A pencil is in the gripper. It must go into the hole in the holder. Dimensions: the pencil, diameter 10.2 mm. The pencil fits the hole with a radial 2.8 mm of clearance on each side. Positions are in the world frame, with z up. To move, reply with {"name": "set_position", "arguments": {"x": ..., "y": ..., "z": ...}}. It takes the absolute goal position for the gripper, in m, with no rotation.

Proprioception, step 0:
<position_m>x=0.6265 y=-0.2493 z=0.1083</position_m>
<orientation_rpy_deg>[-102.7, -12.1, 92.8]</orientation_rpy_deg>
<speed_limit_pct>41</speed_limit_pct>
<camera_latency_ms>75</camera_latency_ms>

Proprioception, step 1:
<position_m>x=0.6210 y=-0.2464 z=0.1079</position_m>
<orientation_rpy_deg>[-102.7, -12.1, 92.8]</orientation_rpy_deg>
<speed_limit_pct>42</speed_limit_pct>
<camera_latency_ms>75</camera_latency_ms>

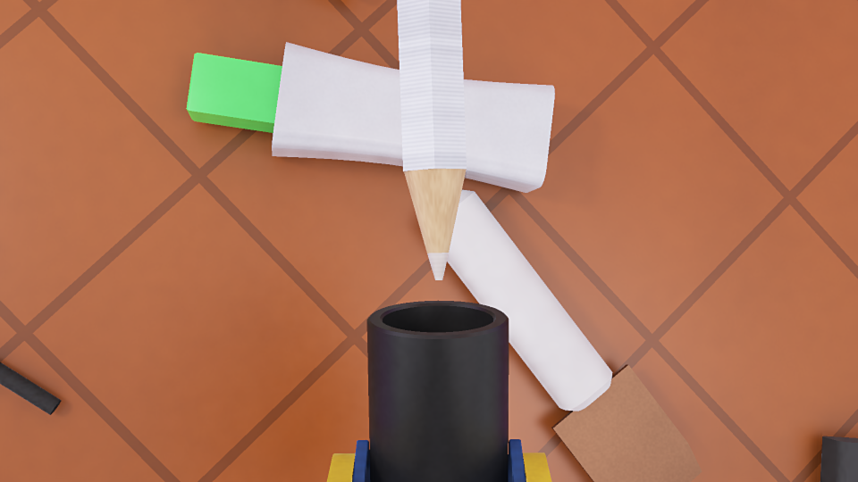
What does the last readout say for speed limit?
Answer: 42%

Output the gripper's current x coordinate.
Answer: 0.6210 m
